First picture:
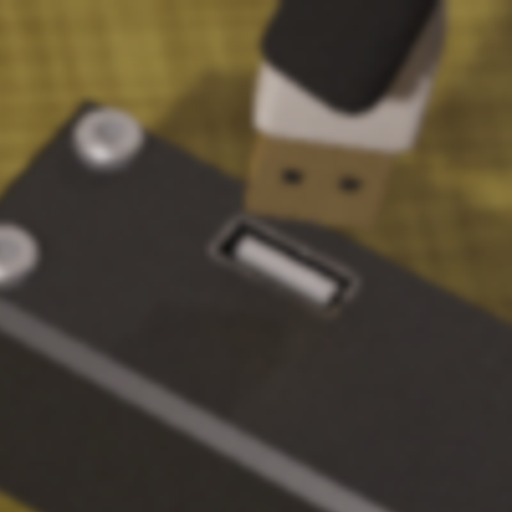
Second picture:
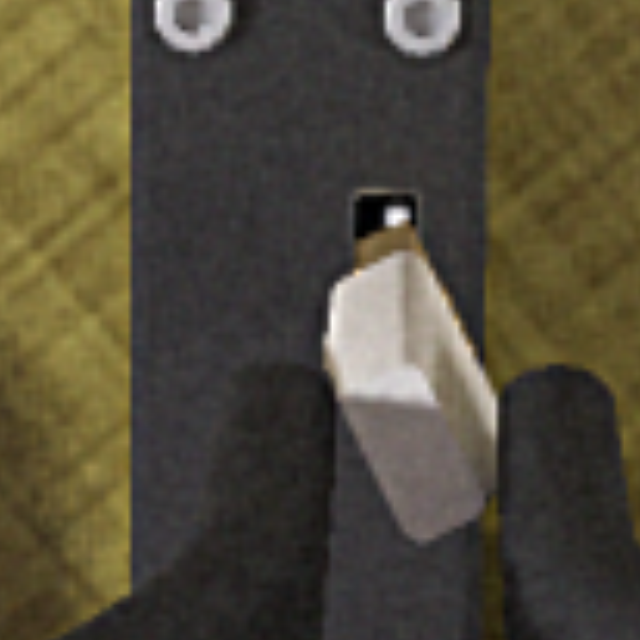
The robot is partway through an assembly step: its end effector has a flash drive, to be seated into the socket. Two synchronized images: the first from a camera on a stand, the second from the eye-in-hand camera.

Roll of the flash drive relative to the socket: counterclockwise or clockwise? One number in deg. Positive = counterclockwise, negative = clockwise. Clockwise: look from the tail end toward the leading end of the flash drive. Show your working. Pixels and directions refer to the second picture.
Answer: Across its leading end, its midline runs from [390, 309] to [441, 284]
Matched to the socket, that would run from [387, 296] to [444, 297]
So it's rolled about 27° counterclockwise
So: 27
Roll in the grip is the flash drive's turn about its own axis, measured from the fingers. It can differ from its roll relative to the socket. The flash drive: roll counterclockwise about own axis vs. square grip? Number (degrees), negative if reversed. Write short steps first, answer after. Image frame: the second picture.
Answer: Across its leading end, its midline runs from [390, 309] to [441, 284]
Square in the fingers, that would run from [387, 296] to [444, 297]
So it's rolled about 27° counterclockwise
So: 27
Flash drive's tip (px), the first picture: [311, 204]
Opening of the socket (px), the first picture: [284, 266]
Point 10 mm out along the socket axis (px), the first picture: [304, 193]
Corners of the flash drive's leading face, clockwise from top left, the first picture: [247, 177], [378, 195], [374, 231], [244, 213]
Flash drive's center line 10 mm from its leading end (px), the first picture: [332, 129]
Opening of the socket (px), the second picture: [385, 270]
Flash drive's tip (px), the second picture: [416, 296]
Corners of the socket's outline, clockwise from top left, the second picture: [355, 194], [417, 195], [415, 346], [354, 345]
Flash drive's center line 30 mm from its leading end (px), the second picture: [413, 449]
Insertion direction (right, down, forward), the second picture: [0.01, -0.09, 1.00]
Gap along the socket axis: 6.3 mm
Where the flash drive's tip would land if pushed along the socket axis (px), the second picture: [416, 271]
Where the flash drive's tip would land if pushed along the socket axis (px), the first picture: [298, 250]
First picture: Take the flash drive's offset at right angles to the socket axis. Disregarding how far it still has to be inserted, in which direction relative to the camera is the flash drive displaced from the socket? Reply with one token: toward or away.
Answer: away
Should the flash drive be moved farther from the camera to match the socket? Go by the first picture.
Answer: No
